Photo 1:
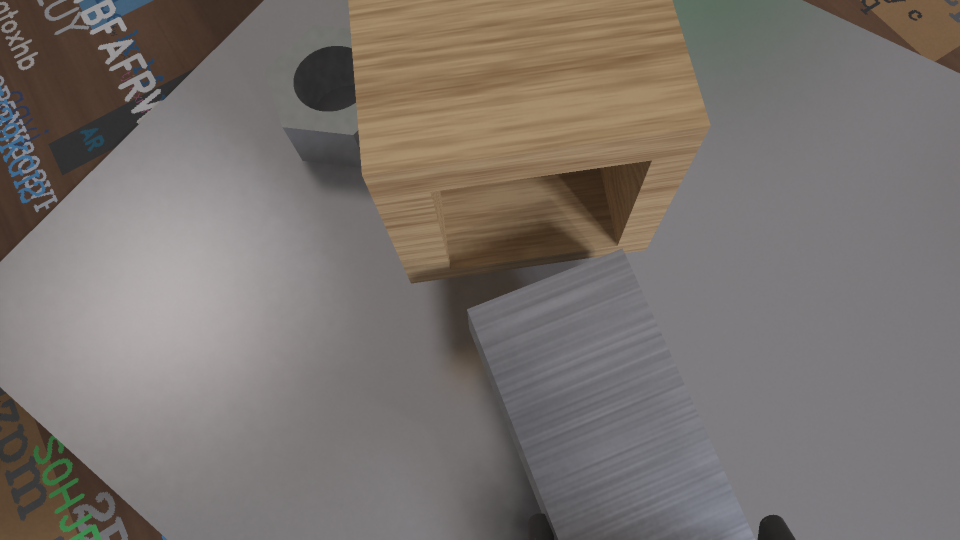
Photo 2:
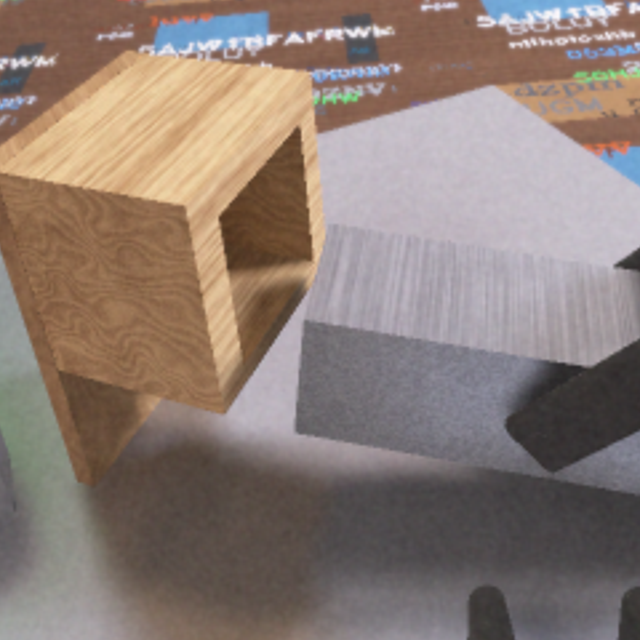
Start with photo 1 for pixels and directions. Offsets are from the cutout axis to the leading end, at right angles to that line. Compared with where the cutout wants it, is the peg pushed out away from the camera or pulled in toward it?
Pushed out
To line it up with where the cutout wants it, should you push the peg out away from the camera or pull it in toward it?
Pull in
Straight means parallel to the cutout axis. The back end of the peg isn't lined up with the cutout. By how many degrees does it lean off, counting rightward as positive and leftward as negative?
+13°
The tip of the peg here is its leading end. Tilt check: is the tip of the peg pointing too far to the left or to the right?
left
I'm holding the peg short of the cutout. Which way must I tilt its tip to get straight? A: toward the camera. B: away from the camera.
B
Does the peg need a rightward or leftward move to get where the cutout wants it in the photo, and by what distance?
Rightward, 2.5 mm
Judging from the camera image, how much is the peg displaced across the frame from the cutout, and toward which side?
2.5 mm toward the left
